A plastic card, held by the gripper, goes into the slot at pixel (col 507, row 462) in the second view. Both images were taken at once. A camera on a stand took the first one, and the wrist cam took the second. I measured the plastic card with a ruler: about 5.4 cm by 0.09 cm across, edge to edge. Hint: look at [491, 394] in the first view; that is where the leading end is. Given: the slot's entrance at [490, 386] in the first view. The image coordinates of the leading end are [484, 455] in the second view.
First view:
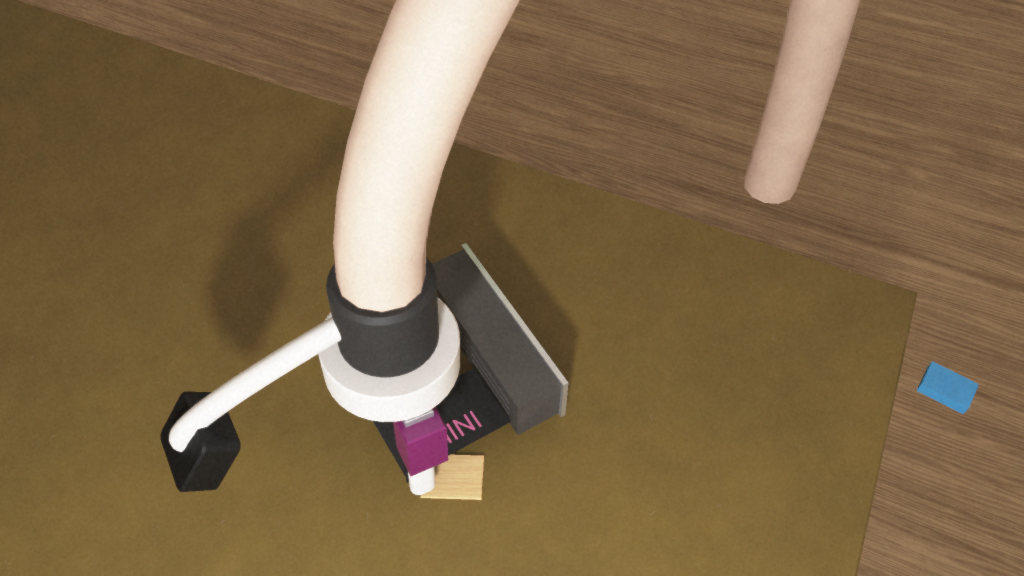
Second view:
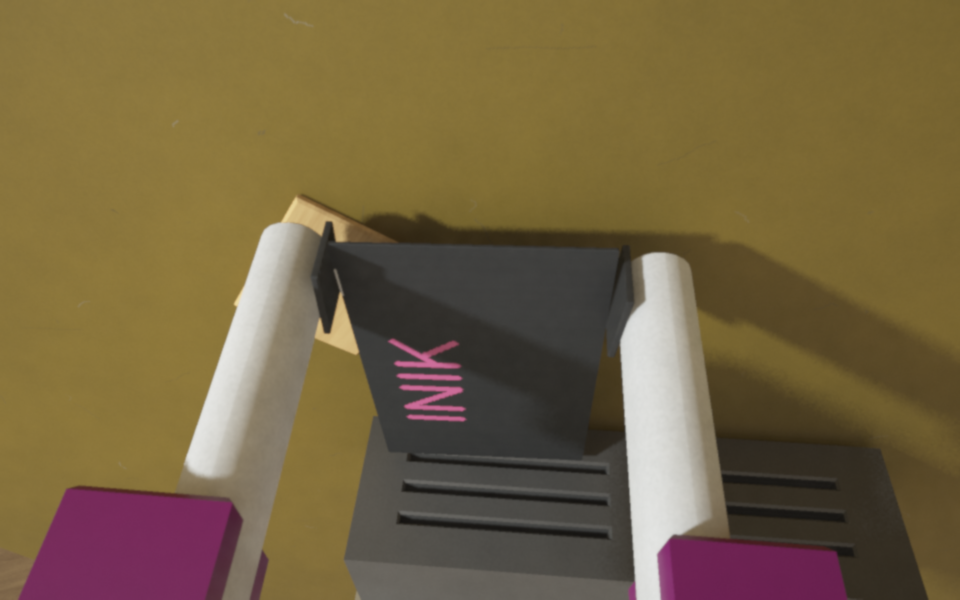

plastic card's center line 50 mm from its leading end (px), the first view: [433, 425]
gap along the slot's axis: 2.2 mm
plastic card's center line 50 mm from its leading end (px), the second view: [478, 355]
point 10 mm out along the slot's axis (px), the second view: [508, 444]
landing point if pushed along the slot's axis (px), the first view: [494, 393]
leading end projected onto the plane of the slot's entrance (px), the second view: [484, 459]

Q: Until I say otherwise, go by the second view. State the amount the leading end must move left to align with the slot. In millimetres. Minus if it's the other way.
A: -6.4

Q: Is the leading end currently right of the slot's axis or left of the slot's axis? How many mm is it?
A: left, 6.4 mm
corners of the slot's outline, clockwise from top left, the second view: [410, 451], [606, 465], [607, 472], [408, 459]
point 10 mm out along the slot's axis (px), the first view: [478, 392]

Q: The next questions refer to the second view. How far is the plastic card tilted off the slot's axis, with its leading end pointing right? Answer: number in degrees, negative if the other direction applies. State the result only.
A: 1

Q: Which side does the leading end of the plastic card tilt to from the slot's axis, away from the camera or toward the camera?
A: away

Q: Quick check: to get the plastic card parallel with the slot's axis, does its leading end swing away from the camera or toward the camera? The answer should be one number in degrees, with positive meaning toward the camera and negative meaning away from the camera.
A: 2

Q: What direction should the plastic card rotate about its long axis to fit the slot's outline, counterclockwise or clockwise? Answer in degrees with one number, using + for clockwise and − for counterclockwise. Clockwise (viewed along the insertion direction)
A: 1

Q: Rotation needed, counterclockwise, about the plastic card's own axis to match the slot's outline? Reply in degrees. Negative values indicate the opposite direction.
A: -1
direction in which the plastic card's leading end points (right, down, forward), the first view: [0.85, -0.40, 0.34]

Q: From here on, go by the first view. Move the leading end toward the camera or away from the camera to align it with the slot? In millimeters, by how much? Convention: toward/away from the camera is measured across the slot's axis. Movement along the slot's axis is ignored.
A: away, 2.4 mm

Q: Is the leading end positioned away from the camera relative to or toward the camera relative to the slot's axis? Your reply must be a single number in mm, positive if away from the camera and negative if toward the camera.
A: -2.4
